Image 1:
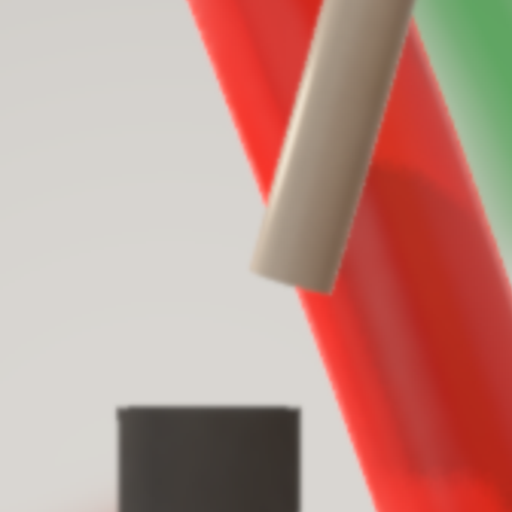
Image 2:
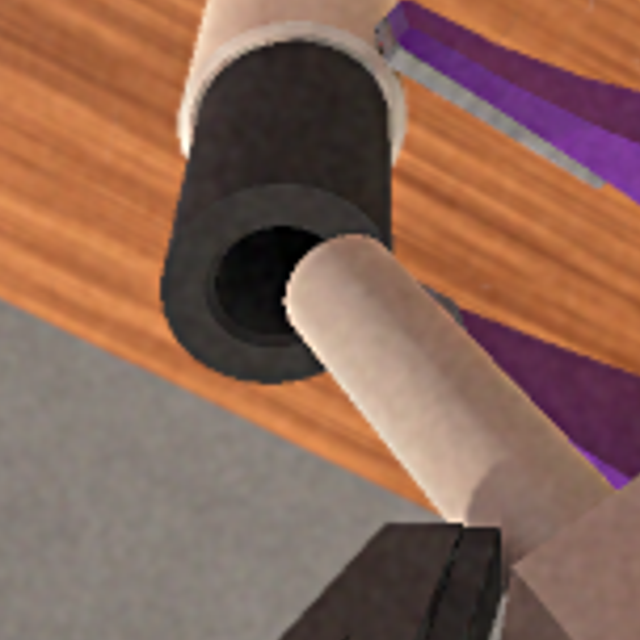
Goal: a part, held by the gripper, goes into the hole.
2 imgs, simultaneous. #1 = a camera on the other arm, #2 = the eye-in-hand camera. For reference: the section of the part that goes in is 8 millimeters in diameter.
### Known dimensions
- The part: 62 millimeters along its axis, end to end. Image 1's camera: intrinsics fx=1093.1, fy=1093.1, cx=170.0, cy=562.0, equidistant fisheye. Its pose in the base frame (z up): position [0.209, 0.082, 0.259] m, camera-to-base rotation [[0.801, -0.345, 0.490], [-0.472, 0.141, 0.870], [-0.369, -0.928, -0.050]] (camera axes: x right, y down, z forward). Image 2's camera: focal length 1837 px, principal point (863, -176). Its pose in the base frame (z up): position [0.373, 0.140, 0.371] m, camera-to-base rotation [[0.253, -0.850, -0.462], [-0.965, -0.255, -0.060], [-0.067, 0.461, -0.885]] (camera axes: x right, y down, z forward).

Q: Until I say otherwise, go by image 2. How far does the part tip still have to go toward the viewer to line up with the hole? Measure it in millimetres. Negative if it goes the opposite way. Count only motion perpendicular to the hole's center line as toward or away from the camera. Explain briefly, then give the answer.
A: Image 2: tip at (341, 287), hole at (278, 285)
Image 1: tip at (290, 281), hole at (209, 406)
Let g be the gap along the axis, d the offset away from image 2's camera, and s the offset to the right in image 2
s ≈ 4.4 mm
In image 2 it looks 0.1 mm out along the axis: 0.48 g + 0.88 d - 0.03 s = 0.1
In image 1 it looks 11.8 mm out along the axis: 1.0 g + 0.01 d + 0.01 s = 11.8
Solving: g = 11.8 mm, d = -6.2 mm
So: -6.2
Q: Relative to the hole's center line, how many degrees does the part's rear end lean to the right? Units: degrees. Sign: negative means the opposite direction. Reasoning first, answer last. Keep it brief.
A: Tip at (341, 287)
30 mm back along its center line: (528, 503)
If it were straight, that would be at (333, 553)
The difference has a component of 194.6 px to the right
At about 18.12 px/mm, that's 194.6 / 18.12 = 10.7 mm
Its rear end leans asin(10.7 / 30) = 21° that way, so its tip points to the left
So: 21
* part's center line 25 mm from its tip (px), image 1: (362, 25)
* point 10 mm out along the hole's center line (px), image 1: (208, 299)
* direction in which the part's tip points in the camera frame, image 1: [-0.25, 0.89, 0.38]
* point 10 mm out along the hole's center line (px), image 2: (271, 353)
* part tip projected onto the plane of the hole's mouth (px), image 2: (343, 212)
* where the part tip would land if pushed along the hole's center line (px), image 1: (290, 406)
